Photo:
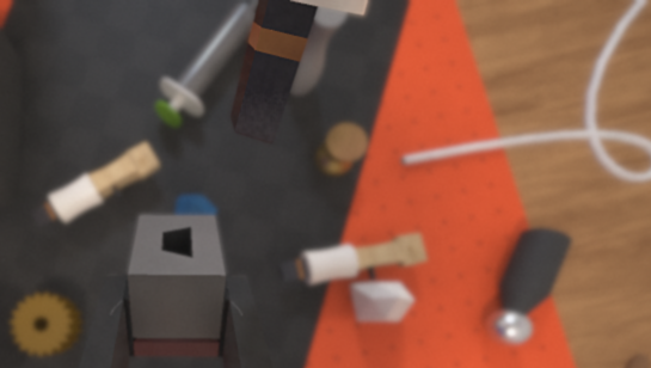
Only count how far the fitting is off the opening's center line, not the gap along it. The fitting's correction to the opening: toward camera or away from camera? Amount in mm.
Away from camera, 11.8 mm.

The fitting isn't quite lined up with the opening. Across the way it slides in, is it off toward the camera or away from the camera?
toward

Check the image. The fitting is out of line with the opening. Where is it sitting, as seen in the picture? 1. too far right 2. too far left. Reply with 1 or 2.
1

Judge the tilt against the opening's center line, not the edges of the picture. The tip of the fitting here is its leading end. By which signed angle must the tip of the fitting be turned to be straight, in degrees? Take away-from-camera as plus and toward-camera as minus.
-3.1°

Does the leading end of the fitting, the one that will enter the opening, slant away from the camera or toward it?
away

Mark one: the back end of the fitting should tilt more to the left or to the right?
left

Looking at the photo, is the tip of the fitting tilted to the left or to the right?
To the left.
